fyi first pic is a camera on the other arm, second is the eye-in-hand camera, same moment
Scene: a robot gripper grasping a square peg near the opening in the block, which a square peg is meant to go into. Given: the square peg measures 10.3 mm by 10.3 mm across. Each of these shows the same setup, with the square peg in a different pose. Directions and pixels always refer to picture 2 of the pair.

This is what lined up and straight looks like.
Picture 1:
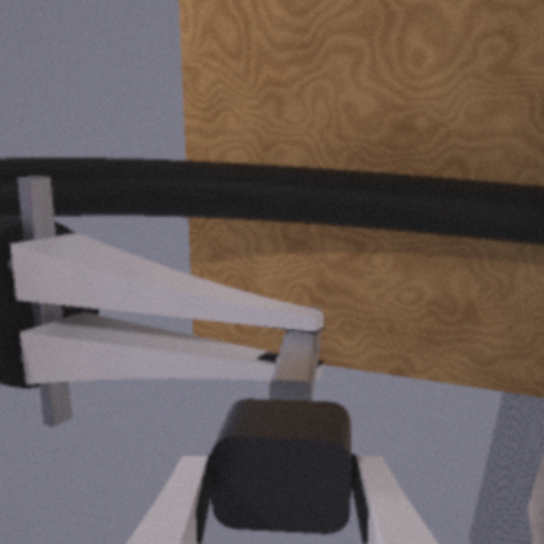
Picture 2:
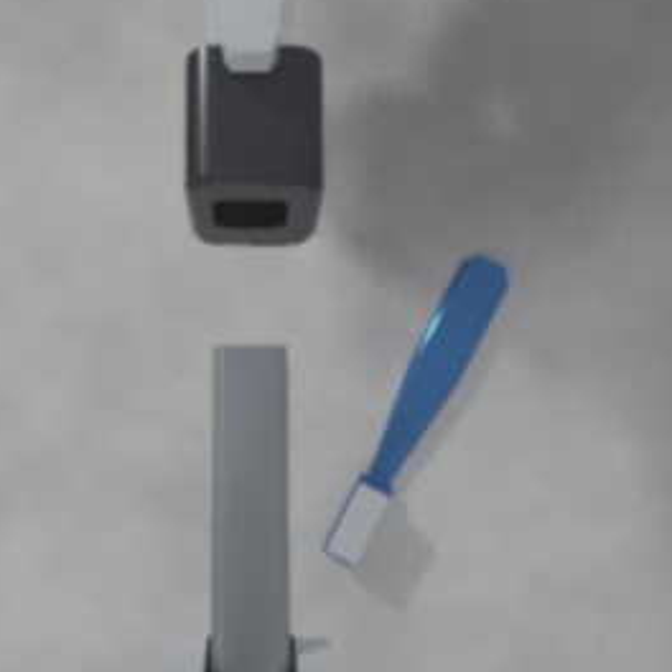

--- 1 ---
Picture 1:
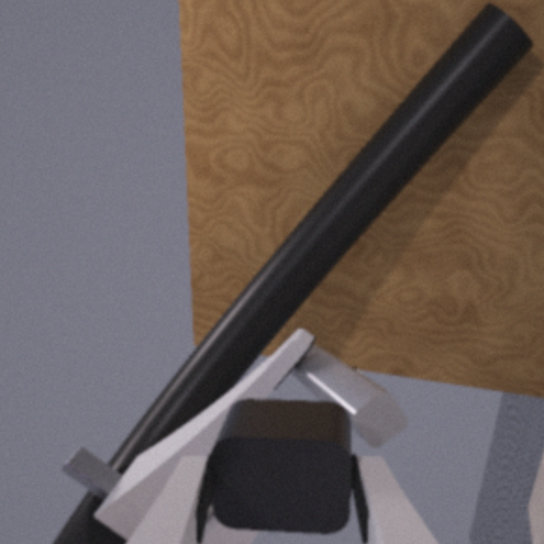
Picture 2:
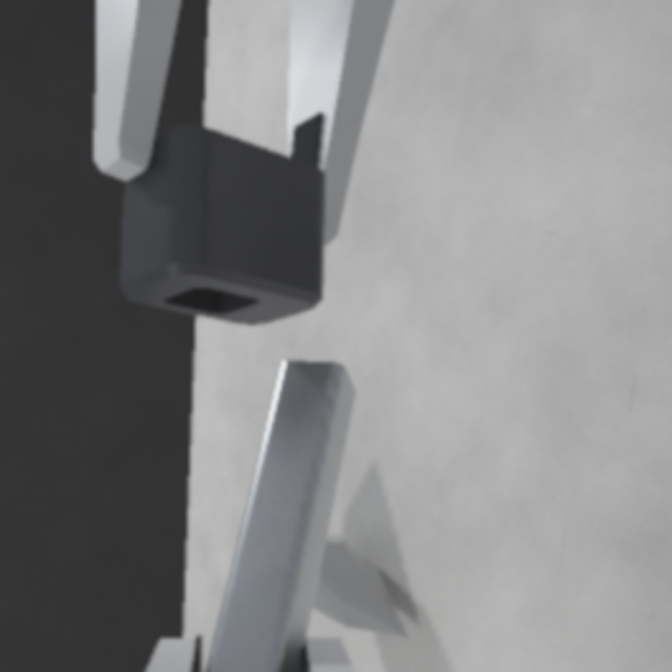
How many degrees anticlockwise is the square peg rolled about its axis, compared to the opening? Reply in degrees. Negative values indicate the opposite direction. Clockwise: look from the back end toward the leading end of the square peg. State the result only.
-32

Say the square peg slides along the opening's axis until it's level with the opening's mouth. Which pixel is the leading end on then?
(319, 328)

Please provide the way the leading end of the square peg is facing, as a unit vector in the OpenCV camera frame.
[0.22, -0.89, 0.40]

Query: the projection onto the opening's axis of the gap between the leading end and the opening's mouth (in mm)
7.8

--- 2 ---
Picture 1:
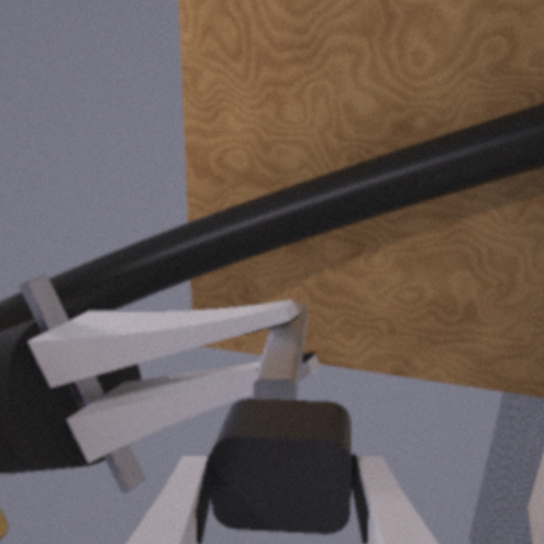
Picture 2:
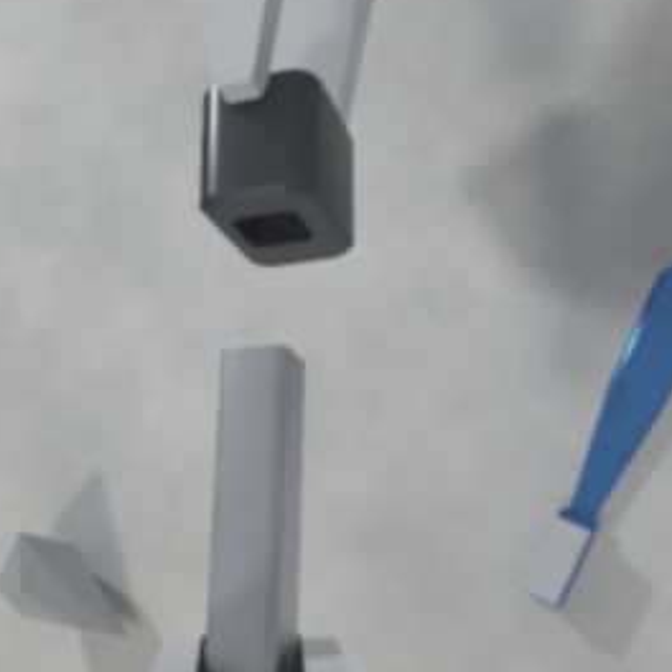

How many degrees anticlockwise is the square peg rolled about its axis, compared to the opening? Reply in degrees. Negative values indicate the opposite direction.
0

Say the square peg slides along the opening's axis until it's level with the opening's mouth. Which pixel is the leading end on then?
(266, 218)

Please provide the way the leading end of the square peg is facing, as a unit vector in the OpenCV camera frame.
[0.04, -0.97, 0.24]

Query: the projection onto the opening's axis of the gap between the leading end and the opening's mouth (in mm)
22.0
